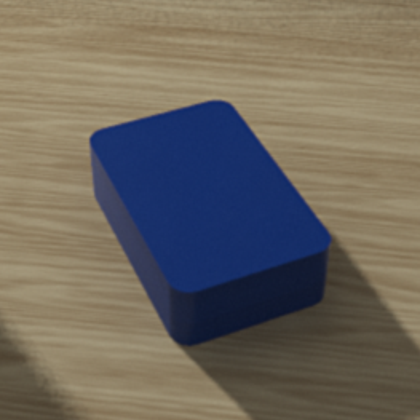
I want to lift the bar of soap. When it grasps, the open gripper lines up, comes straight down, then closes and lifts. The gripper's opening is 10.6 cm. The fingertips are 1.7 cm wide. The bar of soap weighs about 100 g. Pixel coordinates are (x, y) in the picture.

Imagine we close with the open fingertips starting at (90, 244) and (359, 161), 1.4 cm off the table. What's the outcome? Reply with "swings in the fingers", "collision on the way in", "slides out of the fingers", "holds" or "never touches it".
holds
